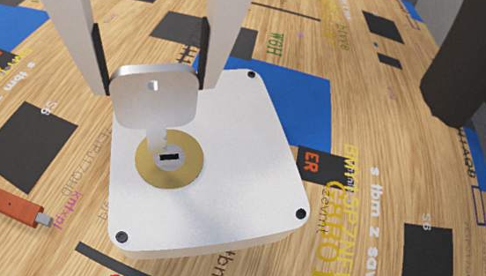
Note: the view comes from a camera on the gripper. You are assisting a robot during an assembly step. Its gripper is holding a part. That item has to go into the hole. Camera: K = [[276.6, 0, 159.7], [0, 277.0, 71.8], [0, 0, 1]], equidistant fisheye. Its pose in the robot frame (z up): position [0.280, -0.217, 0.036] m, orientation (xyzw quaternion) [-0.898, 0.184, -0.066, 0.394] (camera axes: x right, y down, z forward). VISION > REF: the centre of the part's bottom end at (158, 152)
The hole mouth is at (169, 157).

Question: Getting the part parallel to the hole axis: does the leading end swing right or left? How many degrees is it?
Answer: 0°
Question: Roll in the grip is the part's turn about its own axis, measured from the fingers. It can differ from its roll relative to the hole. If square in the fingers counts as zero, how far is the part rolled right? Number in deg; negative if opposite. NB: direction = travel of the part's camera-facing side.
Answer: 0
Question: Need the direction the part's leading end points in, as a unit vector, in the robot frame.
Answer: [0.00, 0.00, -1.00]
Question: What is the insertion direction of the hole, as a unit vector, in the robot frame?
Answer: [0.00, 0.00, -1.00]
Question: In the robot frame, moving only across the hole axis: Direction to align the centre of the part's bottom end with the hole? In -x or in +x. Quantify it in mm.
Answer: +x, 5.0 mm
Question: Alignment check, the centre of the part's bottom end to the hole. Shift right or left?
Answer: Right
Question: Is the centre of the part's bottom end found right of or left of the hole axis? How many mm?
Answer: Left, 4.7 mm
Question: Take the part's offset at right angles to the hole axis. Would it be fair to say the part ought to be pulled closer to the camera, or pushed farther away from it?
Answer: pushed
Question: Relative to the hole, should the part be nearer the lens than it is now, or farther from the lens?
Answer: Farther
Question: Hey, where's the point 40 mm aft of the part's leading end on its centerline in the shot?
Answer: (153, 84)
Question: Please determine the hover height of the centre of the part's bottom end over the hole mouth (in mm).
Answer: 7.4 mm
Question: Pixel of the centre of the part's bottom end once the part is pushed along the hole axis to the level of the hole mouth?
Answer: (158, 160)
